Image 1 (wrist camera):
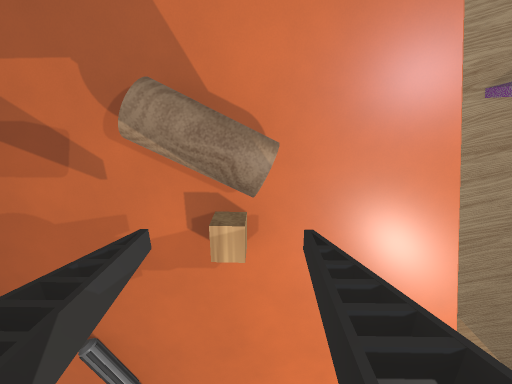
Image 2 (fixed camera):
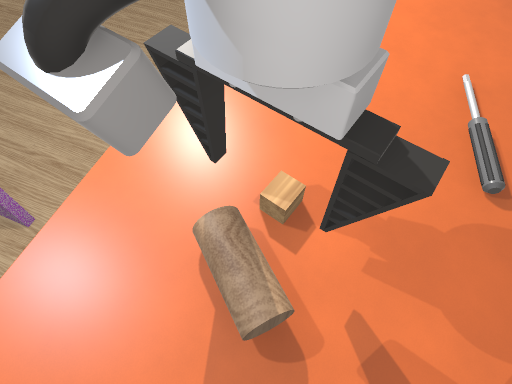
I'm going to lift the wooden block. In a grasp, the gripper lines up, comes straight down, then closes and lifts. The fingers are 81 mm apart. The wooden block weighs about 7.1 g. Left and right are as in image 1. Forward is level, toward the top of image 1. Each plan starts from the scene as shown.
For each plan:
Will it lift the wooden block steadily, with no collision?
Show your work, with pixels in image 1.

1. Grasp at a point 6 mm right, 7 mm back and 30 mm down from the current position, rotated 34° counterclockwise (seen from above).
Open fingertips: (194, 253) and (295, 192)
Their height above the table: 9 mm
Way in: clear.
The fingers overlap it by 12 mm from their tips.
Width at the pads: 31 mm
Once gripped, the pads press on it head-on.
Weight: about 7.1 g
Center of mass: (229, 236), 2 mm horizontally from the middle of where it's gripped
The pads can hold that.
Answer: Yes

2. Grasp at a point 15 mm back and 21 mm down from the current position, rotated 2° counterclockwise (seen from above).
Open fingertips: (168, 244) and (296, 239)
Their height above the table: 18 mm
Way in: clear.
The fingers overlap it by 3 mm from their tips.
Width at the pads: 21 mm
Once gripped, the pads press on it head-on.
Weight: about 7.1 g
Center of mass: (229, 236), 0 mm horizontally from the middle of where it's gripped
The pads can hold that.
Answer: Yes

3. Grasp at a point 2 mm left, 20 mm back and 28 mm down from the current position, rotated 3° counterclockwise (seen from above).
Open fingertips: (170, 246) and (291, 241)
Their height above the table: 11 mm
Way in: clear.
The fingers overlap it by 10 mm from their tips.
Width at the pads: 22 mm
Once gripped, the pads press on it head-on.
Weight: about 7.1 g
Center of mass: (229, 236), 6 mm horizontally from the middle of where it's gripped
The pads can hold that.
Answer: Yes

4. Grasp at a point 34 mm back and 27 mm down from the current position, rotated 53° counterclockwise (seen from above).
Open fingertips: (202, 299) and (270, 219)
Their height above the table: 12 mm
Way in: clear.
The fingers overlap it by 9 mm from their tips.
They meet a corner or a slope.
That's too steep for friction to hold.
Answer: No

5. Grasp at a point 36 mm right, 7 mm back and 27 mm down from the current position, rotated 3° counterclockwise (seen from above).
Open fingertips: (226, 230) and (353, 224)
Their height above the table: 12 mm
Way in: a finger hits the wooden block at (223, 228).
Answer: No

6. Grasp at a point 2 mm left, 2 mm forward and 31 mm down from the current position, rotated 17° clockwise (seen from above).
Open fingertips: (168, 194) and (289, 227)
Their height above the table: 8 mm
Way in: clear.
The fingers overlap it by 13 mm from their tips.
They meet a corner or a slope.
That's too steep for friction to hold.
Answer: No
